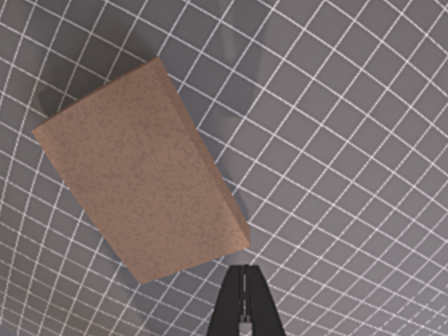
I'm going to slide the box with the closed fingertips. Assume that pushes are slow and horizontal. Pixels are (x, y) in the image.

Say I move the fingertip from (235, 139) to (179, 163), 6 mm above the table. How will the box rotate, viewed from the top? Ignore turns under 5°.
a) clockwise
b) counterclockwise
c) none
c
